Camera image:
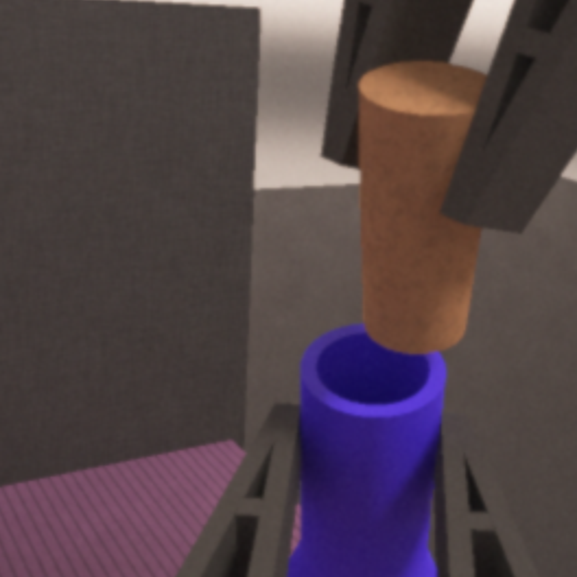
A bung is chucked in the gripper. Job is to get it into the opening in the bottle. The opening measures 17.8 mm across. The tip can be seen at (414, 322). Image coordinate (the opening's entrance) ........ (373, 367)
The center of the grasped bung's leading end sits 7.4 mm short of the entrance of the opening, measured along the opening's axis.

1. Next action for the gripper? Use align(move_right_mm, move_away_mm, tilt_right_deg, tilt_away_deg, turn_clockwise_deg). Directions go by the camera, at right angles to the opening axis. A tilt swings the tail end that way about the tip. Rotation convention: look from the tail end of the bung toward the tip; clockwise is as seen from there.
align(-5.9, -2.5, 1, 0, 0)
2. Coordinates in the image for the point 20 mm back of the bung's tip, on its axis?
(421, 208)
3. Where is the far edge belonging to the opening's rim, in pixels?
(376, 332)
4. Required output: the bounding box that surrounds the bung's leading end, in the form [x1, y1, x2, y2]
[363, 293, 465, 353]
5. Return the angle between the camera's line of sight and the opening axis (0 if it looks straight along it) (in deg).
51
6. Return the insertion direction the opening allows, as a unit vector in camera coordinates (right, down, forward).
[-0.03, 0.84, 0.54]
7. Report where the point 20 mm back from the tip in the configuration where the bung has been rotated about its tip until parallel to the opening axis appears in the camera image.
(423, 209)
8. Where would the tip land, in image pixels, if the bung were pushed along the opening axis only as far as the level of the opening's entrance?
(411, 360)
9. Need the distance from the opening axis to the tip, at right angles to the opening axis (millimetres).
6.4
